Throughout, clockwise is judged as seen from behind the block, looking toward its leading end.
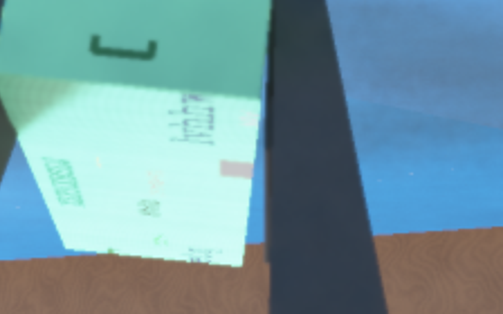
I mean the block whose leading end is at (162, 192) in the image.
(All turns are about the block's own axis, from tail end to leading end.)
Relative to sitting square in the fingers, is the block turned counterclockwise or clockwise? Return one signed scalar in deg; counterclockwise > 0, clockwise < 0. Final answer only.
-5
